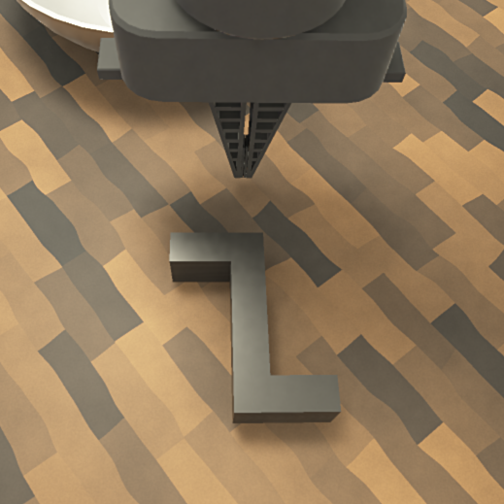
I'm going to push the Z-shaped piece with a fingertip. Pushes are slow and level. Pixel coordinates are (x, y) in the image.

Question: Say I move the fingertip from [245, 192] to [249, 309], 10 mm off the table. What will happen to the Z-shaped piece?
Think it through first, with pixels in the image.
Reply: In the image, it goes mostly down.
The center of mass is at [248, 324].
The push's line passes through the center of mass.
Pushing down, through the center of mass, slides it with almost no turn.
Answer: It slides along with almost no turn.
